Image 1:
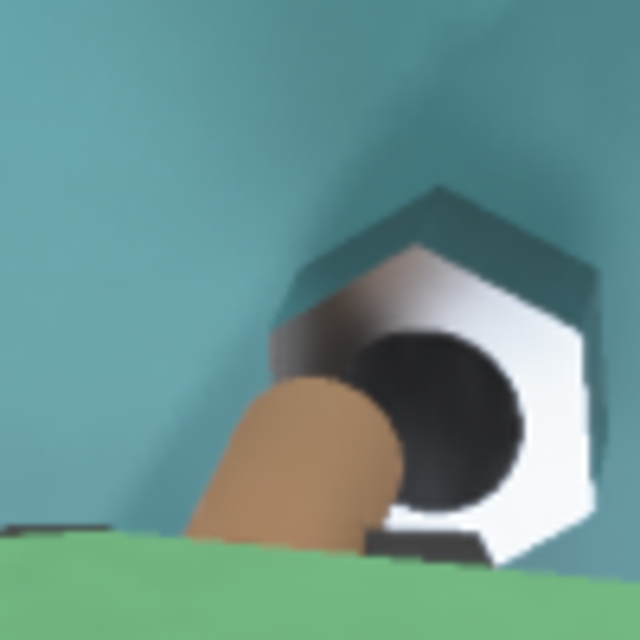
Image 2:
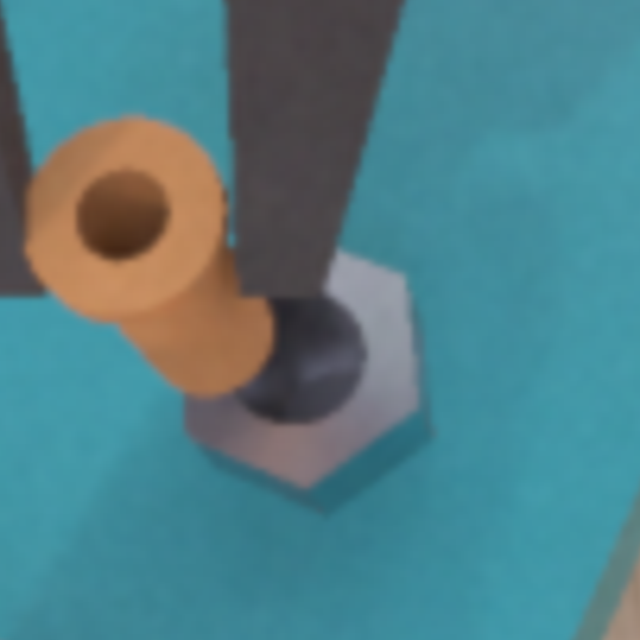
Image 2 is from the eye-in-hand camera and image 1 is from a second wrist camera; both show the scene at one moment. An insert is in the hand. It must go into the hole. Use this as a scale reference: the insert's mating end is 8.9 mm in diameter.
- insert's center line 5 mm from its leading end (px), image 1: (299, 503)
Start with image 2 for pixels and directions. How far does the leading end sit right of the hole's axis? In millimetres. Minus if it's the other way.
-4.9
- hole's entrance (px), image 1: (428, 421)
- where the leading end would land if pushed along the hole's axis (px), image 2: (227, 358)
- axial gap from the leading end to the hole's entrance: 6.2 mm
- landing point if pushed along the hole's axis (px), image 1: (337, 411)
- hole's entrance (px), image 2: (295, 356)
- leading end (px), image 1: (316, 460)
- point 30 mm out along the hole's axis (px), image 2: (204, 207)
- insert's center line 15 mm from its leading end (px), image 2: (157, 262)
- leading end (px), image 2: (209, 333)
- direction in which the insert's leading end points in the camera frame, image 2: [0.18, 0.23, 0.96]
